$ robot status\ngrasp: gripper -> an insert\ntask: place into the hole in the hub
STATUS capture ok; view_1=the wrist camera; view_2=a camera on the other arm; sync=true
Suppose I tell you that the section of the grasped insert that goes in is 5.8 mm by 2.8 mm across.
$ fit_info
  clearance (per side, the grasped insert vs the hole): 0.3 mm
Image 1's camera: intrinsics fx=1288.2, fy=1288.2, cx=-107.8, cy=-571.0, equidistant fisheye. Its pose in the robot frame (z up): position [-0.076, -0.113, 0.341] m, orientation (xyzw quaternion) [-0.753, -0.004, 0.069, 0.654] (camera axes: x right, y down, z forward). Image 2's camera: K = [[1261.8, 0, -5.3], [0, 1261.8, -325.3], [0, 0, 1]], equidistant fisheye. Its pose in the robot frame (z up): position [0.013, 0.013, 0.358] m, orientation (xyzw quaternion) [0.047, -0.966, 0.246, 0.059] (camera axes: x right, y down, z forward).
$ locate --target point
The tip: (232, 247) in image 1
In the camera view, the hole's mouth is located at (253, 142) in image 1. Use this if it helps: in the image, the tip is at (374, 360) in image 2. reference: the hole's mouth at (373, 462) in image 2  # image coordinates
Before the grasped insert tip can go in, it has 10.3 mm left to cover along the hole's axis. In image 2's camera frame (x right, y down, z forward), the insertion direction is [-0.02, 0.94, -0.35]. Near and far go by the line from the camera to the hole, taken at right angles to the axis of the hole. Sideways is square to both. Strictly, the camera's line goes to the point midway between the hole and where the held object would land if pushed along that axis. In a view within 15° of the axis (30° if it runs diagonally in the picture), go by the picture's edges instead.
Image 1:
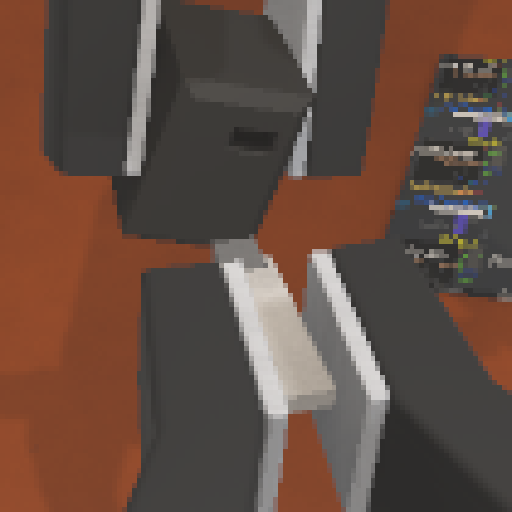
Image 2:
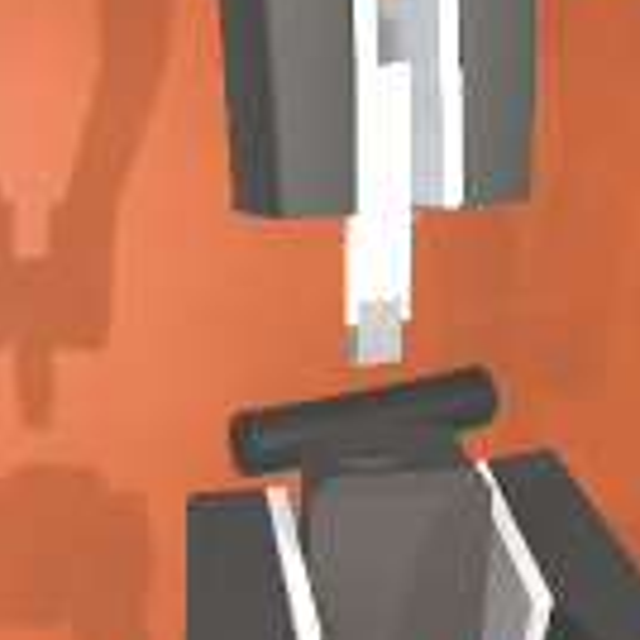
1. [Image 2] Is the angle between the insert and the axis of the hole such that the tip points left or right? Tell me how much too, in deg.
0.4° left
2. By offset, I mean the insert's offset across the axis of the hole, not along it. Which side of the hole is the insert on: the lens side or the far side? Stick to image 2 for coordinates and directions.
the far side
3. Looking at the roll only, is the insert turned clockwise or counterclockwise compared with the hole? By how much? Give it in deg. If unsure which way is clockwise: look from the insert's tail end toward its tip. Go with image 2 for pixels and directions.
Hard to tell from this view: somewhere between 10.0° counterclockwise and 41.0° counterclockwise. A closer look or another angle would help.
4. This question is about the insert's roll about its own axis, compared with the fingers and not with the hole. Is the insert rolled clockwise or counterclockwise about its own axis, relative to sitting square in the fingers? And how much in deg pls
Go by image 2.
Hard to tell from this view: somewhere between 23.0° clockwise and 8.0° counterclockwise. I'd look again from closer, or from another side.
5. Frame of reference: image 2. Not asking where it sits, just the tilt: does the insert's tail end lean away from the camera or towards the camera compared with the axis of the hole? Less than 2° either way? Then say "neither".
towards
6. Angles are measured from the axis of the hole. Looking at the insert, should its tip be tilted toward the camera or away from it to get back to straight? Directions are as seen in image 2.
toward
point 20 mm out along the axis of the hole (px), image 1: (283, 219)
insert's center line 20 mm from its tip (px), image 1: (266, 323)
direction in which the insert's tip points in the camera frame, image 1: [0.03, 0.09, 1.00]
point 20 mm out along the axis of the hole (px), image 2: (377, 298)
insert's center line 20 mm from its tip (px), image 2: (377, 207)
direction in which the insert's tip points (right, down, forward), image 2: [0.00, 0.97, -0.26]
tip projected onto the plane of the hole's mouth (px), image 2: (372, 439)
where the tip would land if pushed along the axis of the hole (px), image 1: (219, 207)
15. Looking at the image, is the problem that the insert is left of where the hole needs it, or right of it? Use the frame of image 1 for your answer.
It's left of it.
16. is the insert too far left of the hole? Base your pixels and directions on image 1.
yes
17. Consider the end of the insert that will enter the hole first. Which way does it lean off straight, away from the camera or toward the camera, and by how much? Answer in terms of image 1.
Away from the camera, 4.8°
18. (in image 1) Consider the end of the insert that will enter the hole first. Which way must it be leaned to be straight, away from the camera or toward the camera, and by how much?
Toward the camera, 4.8°
